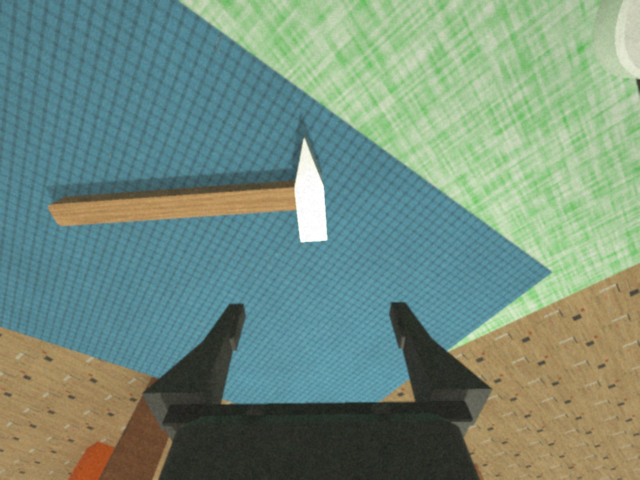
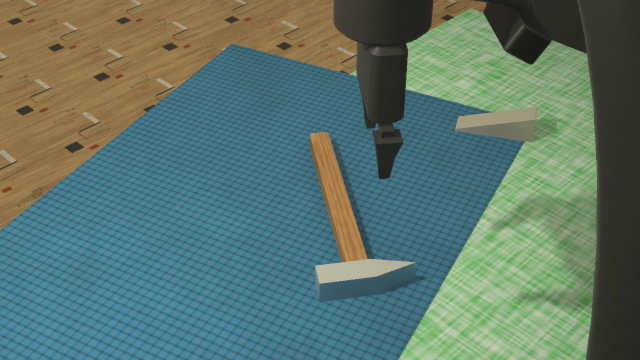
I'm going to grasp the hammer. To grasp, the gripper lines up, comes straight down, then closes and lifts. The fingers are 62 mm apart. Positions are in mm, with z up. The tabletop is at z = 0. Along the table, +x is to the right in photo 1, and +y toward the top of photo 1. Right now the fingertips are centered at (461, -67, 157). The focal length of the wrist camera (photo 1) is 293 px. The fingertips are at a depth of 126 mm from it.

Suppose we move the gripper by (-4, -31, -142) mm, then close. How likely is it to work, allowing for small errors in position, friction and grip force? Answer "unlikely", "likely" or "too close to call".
likely
